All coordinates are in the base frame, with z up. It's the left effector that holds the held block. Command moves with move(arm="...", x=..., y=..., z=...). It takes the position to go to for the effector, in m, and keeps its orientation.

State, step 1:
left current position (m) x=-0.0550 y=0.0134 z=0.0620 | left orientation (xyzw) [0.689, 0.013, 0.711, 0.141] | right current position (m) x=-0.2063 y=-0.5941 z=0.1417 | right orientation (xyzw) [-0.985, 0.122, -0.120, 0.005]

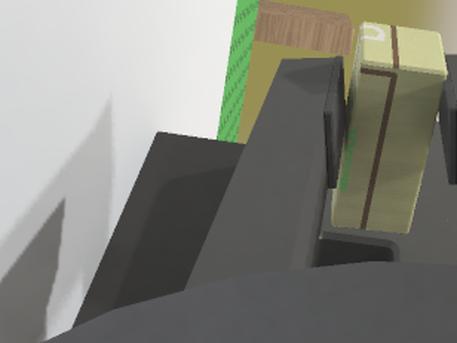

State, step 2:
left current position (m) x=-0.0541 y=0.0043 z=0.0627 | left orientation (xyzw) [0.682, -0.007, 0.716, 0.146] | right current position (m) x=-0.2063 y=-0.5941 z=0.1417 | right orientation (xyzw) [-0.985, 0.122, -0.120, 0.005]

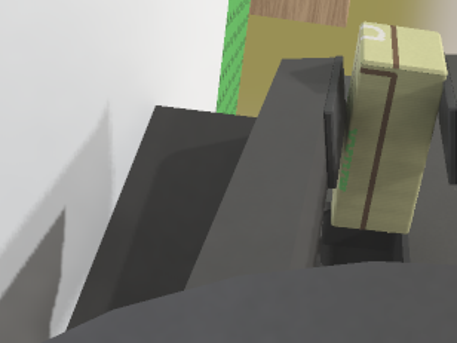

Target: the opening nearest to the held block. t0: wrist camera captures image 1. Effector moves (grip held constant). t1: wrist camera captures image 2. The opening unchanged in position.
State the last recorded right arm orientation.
[-0.985, 0.122, -0.120, 0.005]
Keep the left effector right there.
move(arm="left", x=-0.0541, y=0.0043, z=0.0627)
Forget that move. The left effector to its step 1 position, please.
move(arm="left", x=-0.0550, y=0.0134, z=0.0620)
